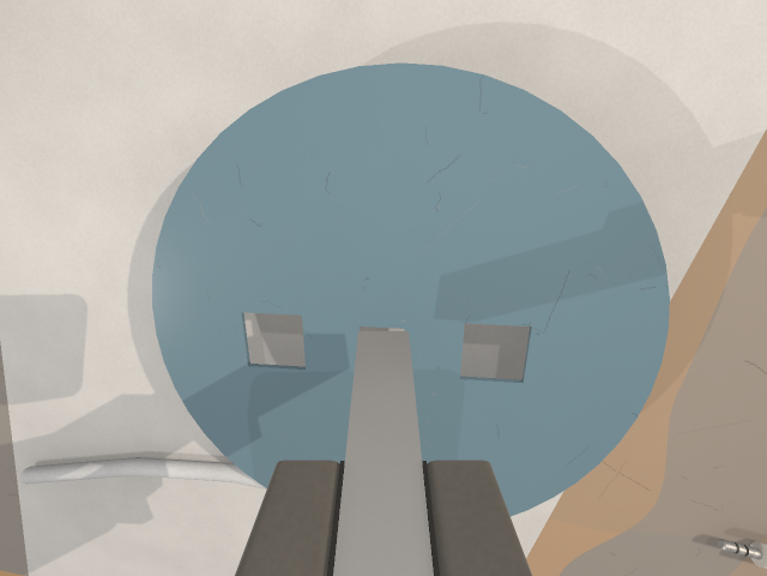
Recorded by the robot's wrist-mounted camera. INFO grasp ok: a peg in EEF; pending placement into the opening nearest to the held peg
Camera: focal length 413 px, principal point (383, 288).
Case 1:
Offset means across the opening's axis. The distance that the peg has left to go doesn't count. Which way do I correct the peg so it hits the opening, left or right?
left
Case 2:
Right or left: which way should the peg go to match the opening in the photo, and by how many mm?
Left, 0.7 mm
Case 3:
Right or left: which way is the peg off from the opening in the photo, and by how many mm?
Right, 0.7 mm
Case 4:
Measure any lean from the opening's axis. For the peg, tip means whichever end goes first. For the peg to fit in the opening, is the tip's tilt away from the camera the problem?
No
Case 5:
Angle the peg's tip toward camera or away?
away
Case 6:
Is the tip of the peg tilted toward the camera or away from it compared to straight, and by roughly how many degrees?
Toward the camera, 4°
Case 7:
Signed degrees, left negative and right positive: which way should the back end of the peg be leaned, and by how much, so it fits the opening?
-6°
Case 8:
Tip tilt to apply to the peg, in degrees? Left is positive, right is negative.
-6°
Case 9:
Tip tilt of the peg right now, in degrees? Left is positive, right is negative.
+6°
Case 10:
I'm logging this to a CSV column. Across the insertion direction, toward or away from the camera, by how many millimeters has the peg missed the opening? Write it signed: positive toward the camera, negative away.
7.7
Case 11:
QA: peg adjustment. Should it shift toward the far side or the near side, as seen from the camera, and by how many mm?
Far side, 7.7 mm
